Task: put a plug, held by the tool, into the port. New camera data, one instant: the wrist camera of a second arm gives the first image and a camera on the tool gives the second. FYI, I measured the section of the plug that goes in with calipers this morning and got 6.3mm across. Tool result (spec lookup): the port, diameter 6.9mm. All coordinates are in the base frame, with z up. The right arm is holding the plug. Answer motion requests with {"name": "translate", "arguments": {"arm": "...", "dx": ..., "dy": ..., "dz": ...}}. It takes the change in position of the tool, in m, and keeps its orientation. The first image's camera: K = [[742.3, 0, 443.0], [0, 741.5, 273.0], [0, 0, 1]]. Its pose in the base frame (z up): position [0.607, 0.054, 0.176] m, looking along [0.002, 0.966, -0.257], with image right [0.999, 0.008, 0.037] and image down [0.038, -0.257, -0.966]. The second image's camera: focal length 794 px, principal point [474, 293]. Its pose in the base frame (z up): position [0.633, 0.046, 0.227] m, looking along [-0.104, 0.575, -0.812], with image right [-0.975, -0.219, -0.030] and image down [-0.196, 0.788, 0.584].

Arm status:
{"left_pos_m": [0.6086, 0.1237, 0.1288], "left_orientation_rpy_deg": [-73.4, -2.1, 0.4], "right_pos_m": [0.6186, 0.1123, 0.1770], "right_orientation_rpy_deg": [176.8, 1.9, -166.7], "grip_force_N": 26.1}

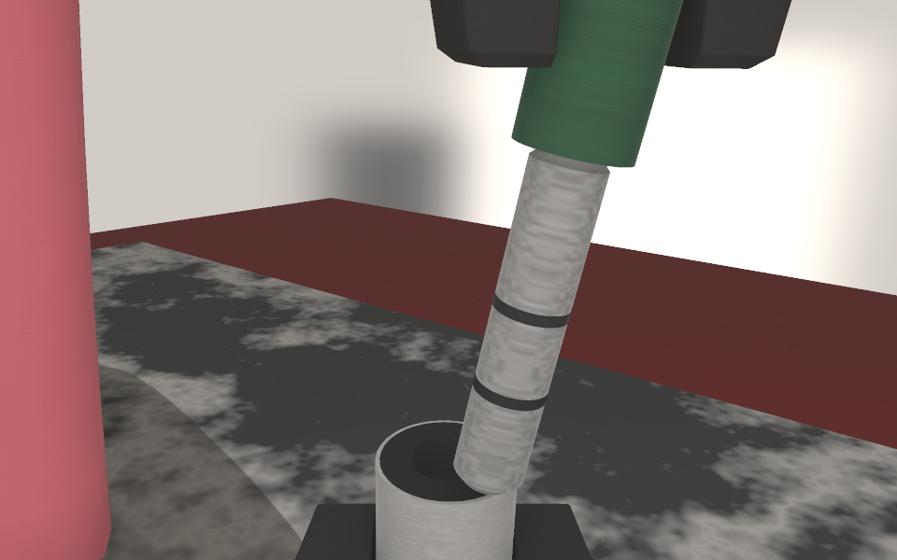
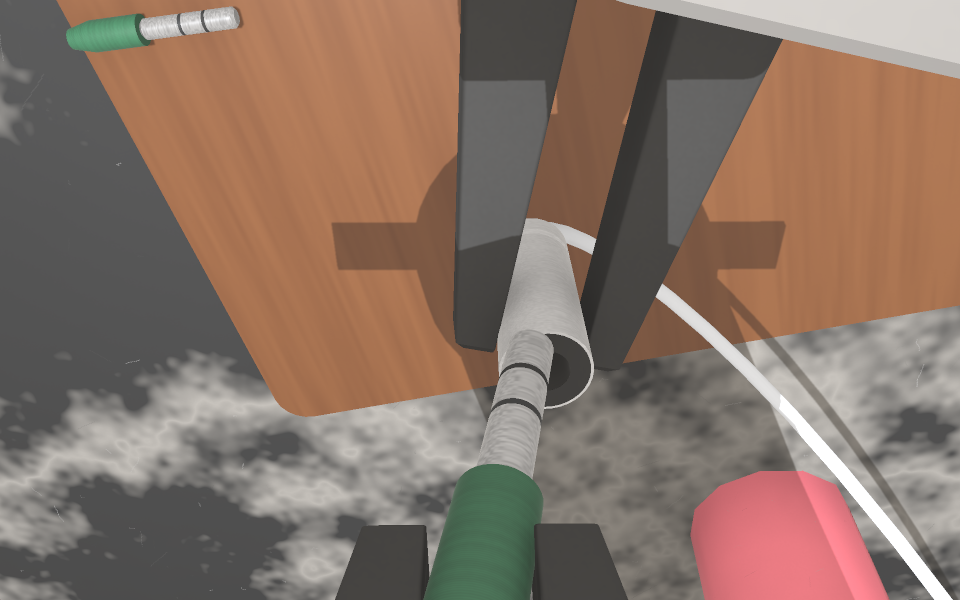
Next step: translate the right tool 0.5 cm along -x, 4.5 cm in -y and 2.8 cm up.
{"name": "translate", "arguments": {"arm": "right", "dx": -0.0050, "dy": -0.0450, "dz": 0.0280}}
